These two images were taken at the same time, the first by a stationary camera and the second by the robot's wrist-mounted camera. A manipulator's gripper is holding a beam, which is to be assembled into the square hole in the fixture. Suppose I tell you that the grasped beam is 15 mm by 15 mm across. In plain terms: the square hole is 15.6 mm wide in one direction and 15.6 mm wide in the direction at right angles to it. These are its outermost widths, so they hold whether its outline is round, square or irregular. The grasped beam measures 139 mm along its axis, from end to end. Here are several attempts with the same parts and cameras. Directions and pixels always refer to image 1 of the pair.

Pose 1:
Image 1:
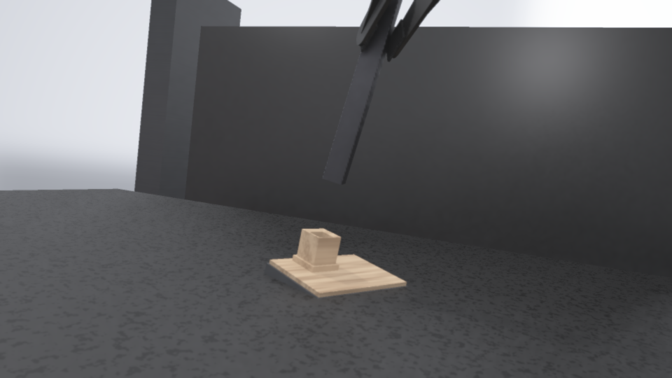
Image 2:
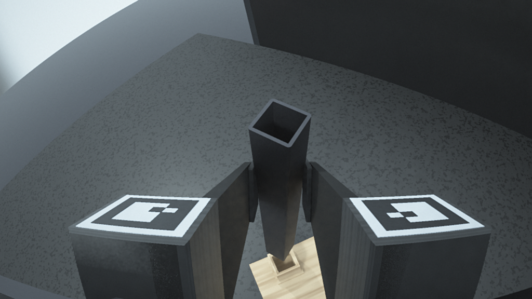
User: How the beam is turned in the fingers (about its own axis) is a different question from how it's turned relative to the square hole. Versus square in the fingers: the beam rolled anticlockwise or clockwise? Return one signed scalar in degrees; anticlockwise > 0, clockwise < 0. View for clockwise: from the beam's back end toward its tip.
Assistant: -30
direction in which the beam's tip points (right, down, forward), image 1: [-0.29, 0.95, 0.14]
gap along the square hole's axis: 40.3 mm

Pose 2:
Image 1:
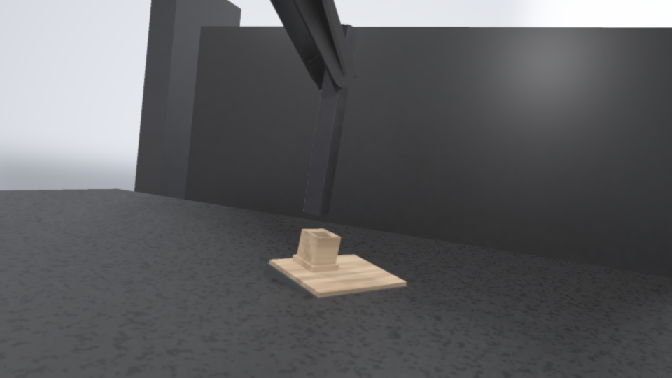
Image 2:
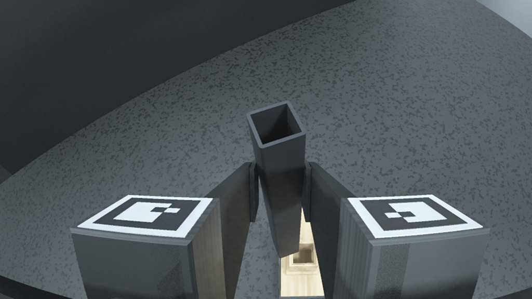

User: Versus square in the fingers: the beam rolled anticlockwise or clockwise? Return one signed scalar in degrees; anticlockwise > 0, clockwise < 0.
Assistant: 20

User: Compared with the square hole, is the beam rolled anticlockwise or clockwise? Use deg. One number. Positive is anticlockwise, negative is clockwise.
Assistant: 20
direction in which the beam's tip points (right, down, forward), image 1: [-0.16, 0.98, 0.13]
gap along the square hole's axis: 11.7 mm

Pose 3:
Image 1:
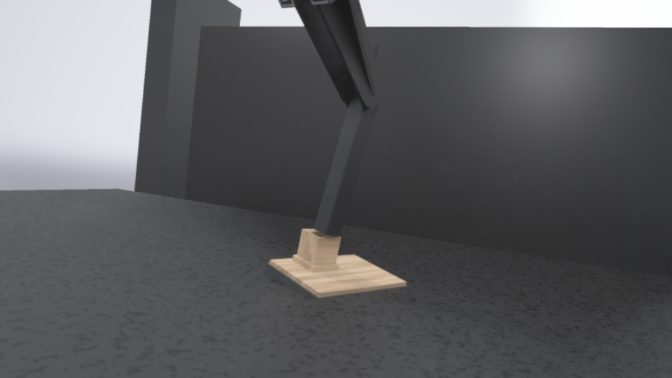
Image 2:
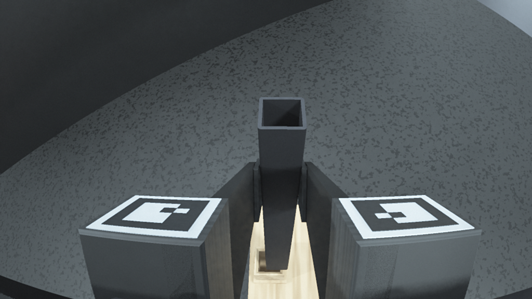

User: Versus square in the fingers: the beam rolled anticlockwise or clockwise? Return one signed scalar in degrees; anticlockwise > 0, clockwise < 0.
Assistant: 0

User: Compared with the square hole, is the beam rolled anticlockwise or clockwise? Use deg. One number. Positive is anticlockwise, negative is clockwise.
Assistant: 0
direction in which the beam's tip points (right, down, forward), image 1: [-0.28, 0.96, 0.10]
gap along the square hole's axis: 2.1 mm
